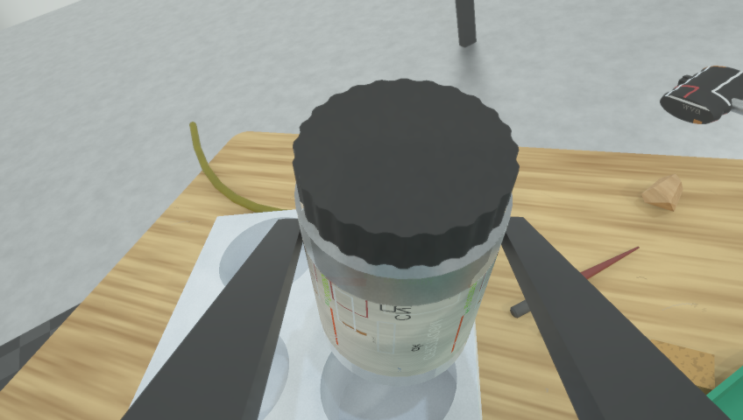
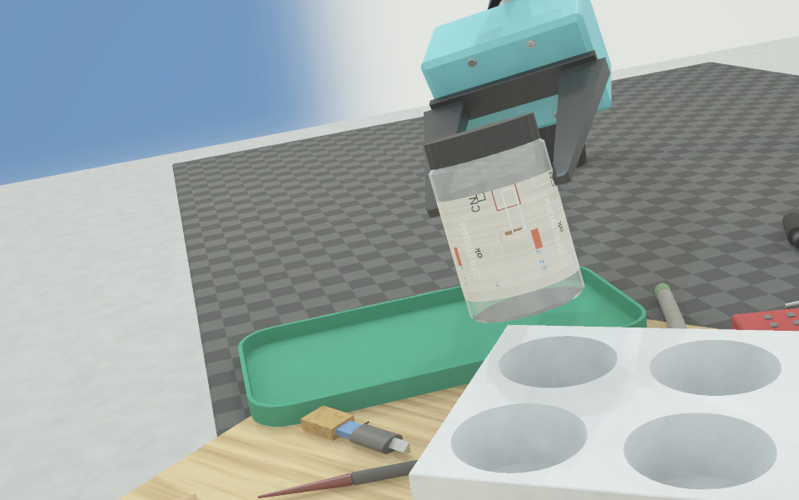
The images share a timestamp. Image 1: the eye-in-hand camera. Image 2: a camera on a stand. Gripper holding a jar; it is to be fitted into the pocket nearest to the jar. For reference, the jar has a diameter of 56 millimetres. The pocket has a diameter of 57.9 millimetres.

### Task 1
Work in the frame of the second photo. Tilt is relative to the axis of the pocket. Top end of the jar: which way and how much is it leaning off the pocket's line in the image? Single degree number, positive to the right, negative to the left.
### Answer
-10°

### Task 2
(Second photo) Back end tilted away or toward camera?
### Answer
away

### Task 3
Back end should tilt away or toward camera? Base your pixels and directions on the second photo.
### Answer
toward

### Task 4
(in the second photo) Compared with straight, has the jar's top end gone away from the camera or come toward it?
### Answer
Away

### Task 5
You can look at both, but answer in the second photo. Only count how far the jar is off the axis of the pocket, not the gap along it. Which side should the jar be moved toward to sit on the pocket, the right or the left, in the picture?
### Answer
right

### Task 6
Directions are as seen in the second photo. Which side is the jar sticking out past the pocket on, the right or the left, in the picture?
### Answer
left

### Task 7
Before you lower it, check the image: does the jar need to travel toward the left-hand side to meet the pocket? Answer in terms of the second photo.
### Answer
No

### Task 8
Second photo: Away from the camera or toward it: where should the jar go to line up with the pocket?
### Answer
Away from it
